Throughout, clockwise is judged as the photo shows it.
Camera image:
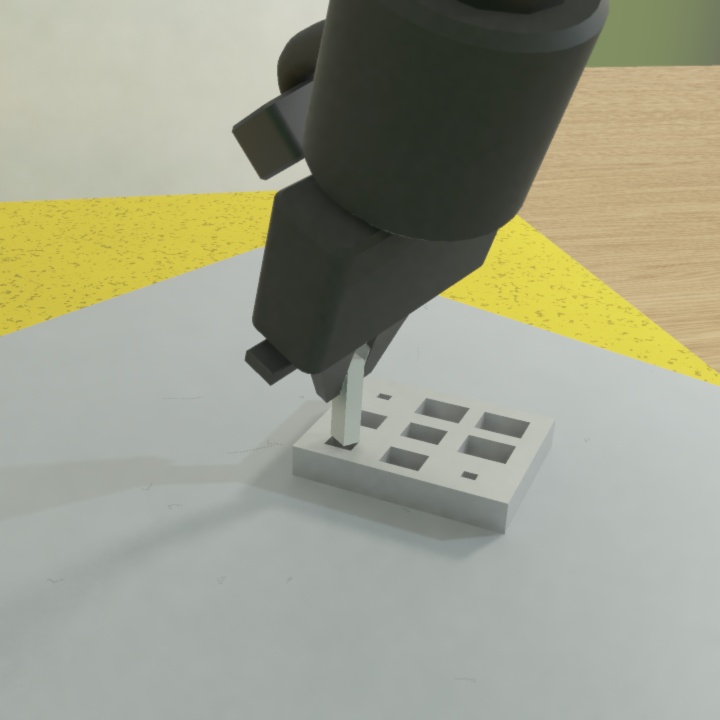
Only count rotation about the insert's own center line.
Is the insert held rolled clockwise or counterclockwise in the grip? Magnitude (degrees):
14° clockwise

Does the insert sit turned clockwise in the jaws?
yes
